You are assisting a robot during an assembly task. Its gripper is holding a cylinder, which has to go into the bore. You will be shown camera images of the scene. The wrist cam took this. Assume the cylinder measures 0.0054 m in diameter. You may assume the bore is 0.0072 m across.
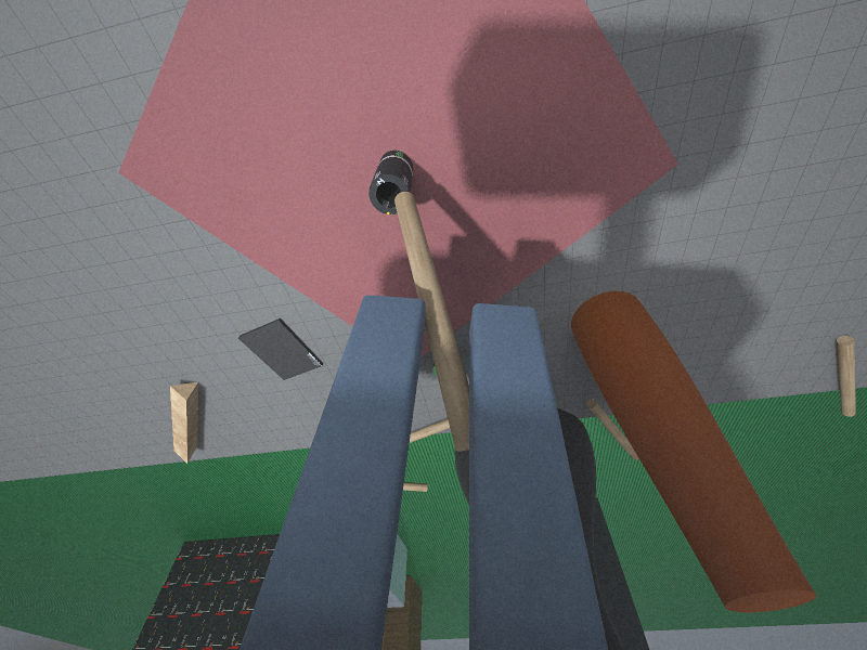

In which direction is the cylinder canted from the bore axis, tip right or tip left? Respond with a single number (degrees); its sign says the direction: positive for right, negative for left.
-17
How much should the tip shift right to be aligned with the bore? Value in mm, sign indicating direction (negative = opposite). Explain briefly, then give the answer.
Tip at (404,200), bore at (389,195)
Gap along the axis ≈ 3.3 mm
Pushed straight in, it lands at (405,195)
Its miss has a component of 16.0 px right
Scale that way ≈ 3.69 px/mm
Offset = 16.0 / 3.69 = 4.3 mm
Answer: -4.3
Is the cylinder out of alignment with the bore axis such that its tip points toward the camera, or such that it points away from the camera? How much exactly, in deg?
Toward, 14°
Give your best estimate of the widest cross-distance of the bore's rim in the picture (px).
27 px
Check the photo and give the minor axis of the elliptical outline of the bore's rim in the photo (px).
25 px
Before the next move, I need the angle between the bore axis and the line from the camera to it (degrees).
21°
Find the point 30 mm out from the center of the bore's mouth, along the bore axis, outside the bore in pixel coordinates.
(375,246)
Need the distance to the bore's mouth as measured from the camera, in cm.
10.8 cm
